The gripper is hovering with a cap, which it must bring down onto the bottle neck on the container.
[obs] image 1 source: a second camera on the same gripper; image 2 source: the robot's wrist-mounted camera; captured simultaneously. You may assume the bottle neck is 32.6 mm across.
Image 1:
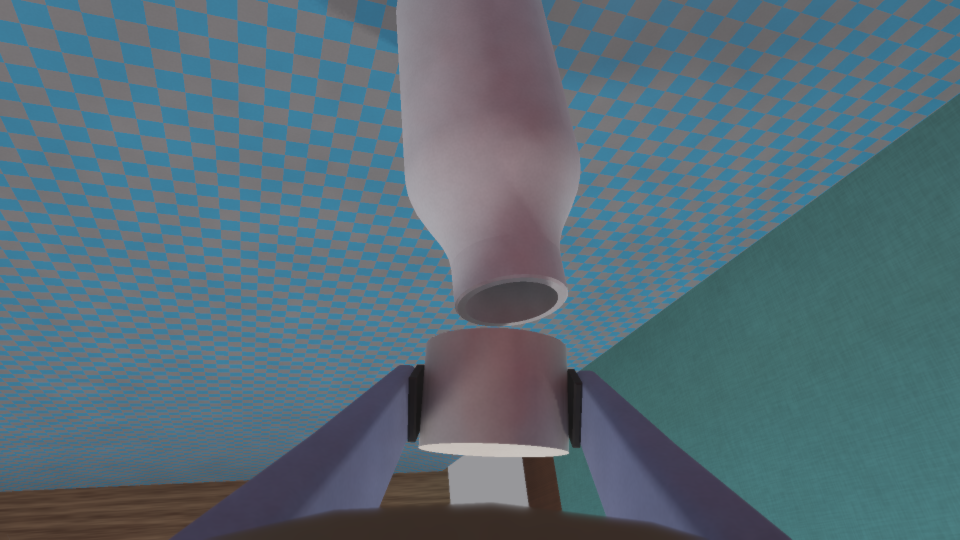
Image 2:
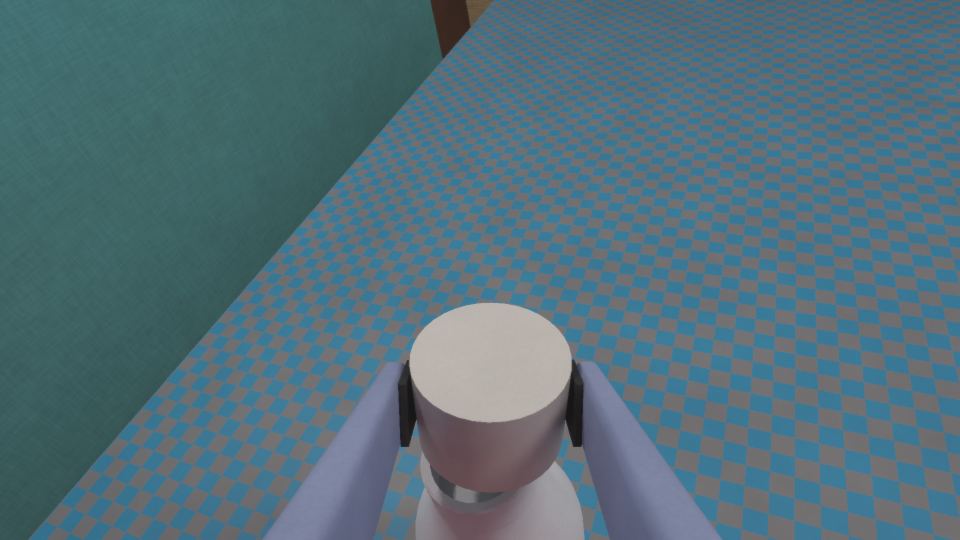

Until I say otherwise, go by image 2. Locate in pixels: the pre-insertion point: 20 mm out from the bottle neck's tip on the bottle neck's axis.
(463, 419)
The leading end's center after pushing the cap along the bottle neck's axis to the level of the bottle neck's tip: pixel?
(496, 448)
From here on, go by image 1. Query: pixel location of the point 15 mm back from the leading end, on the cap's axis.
(494, 402)
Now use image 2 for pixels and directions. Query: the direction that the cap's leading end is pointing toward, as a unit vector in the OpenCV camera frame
[0.01, 0.79, 0.61]
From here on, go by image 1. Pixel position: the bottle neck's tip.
(511, 303)
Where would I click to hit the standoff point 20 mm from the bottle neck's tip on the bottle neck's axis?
(521, 370)
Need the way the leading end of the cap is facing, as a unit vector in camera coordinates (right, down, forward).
[0.04, -0.92, 0.38]
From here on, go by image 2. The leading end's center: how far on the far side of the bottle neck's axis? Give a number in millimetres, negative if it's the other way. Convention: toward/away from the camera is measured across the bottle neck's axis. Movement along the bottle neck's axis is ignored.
0
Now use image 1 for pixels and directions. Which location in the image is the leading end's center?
(496, 347)
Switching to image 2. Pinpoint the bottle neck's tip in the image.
(476, 456)
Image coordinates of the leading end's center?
(490, 427)
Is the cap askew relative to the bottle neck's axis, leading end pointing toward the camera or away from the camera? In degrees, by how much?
4° toward
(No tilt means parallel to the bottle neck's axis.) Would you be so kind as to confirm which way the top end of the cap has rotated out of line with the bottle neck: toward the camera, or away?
Away
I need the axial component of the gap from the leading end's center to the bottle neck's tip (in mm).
12
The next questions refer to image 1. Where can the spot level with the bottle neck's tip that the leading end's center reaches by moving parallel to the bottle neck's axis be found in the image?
(491, 308)
